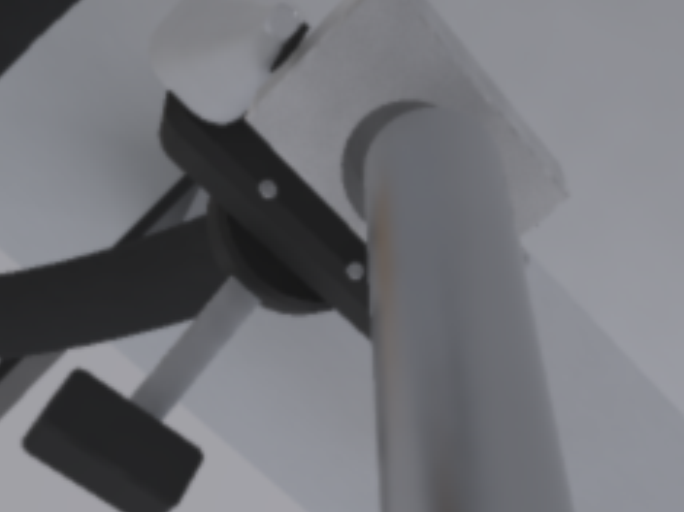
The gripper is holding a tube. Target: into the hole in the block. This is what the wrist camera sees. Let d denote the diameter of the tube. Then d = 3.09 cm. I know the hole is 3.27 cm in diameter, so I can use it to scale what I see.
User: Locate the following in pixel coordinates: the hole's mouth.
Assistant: x=411, y=174
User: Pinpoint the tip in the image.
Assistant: x=434, y=175
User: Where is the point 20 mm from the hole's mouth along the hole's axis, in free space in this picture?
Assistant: x=410, y=204
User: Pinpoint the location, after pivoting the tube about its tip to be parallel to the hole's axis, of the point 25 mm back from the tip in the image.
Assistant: x=435, y=217
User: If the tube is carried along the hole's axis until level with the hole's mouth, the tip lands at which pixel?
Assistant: x=433, y=153
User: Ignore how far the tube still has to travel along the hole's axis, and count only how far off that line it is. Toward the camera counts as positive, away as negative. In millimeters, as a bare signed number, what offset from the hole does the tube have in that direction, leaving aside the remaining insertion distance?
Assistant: 4.7
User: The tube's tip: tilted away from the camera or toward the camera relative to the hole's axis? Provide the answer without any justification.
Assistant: Toward
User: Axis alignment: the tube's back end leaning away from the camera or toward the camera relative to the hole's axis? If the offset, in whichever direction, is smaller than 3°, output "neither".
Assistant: Away
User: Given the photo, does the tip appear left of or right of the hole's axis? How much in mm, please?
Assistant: 5.3 mm right
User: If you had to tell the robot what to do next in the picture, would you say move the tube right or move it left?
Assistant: I'd say move it left.
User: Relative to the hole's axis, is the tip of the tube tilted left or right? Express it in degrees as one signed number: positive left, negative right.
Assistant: 3
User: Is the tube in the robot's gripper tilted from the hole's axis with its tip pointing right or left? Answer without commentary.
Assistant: Left
